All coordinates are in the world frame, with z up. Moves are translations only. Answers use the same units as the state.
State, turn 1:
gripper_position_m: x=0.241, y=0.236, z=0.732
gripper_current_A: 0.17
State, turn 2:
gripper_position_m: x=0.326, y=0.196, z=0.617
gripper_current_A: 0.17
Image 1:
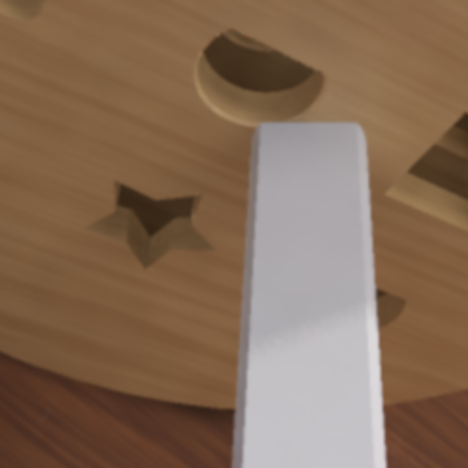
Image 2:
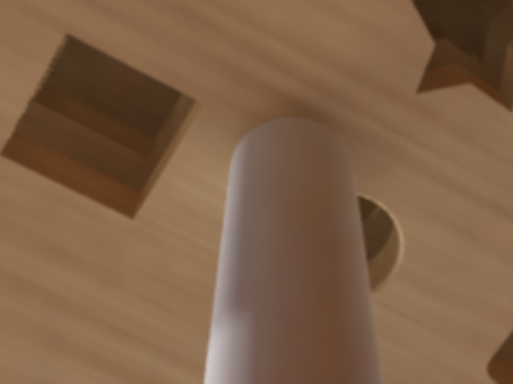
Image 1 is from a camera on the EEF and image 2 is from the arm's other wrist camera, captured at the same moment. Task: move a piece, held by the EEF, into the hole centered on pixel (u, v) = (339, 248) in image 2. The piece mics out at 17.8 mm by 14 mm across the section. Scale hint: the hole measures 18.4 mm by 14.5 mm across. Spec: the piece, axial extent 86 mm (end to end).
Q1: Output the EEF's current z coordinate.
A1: 0.617 m
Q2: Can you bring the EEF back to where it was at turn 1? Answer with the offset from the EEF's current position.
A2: x=-0.085, y=0.040, z=0.115
